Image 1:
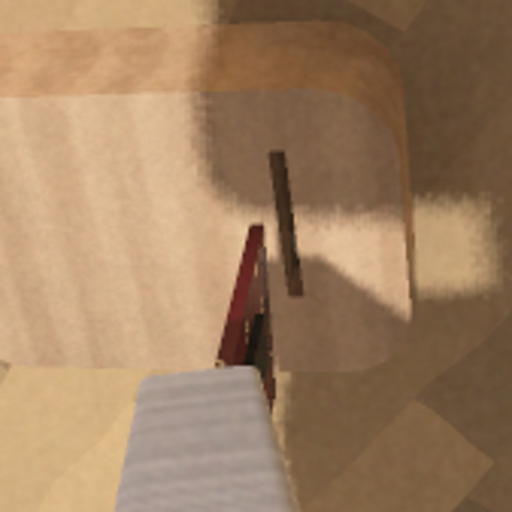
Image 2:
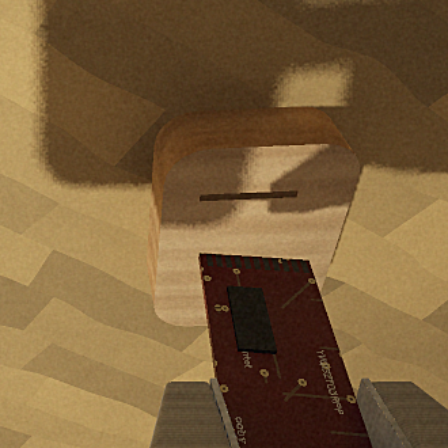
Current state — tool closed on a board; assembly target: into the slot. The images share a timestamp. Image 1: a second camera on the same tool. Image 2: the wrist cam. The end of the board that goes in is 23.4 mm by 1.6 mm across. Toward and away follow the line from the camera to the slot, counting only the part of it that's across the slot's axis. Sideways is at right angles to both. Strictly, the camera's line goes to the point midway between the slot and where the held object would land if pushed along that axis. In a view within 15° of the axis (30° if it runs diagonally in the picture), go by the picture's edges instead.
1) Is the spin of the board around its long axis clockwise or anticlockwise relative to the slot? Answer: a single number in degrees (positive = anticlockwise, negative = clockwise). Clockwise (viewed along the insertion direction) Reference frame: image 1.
-3
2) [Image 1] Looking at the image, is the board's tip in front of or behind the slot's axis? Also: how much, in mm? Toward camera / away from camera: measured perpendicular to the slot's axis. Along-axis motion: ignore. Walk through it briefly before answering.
Image 1: tip at (263, 310), slot at (286, 227)
Image 2: tip at (252, 258), slot at (248, 196)
Let g be the gap along the axis, d the offset away from image 1's camera, and s the offset to the right in image 1
s ≈ -1.0 mm
In image 1 it looks 9.7 mm out along the axis: 0.64 g + 0.77 d = 9.7
In image 2 it looks -4.2 mm across the axis (right is positive): 0.78 d + 0.62 s = -4.2
Solving: g = 20.7 mm, d = -4.6 mm
Answer: 4.6 mm in front
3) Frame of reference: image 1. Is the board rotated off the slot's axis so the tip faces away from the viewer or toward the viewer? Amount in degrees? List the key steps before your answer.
Tip at (263, 310)
10 mm back along its center line: (251, 367)
If it were straight, that would be at (251, 374)
The difference has a component of 6.7 px toward the viewer
At about 6.62 px/mm, that's 6.7 / 6.62 = 1.0 mm
Its back end leans asin(1.0 / 10) = 6° that way, so its tip points away from the viewer
Answer: 6° away
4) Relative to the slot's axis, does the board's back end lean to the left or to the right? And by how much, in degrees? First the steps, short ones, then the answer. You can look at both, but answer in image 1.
Tip at (263, 310)
10 mm back along its center line: (251, 367)
If it were straight, that would be at (251, 374)
The difference has a component of 1.5 px to the left
At about 9.33 px/mm, that's 1.5 / 9.33 = 0.2 mm
Its back end leans asin(0.2 / 10) = 1° that way, so its tip points to the right
Answer: 1° left
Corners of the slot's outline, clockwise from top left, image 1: (267, 151), (284, 151), (304, 297), (288, 297)
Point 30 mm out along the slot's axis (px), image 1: (256, 401)
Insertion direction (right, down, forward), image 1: [0.16, -0.54, 0.83]
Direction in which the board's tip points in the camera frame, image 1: [0.16, -0.45, 0.88]
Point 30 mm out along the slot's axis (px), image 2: (288, 291)
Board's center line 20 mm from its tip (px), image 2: (271, 334)
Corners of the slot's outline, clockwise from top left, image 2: (200, 194), (298, 190), (296, 197), (199, 201)
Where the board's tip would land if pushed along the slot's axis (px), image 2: (229, 196)
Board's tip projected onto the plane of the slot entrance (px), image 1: (284, 198)
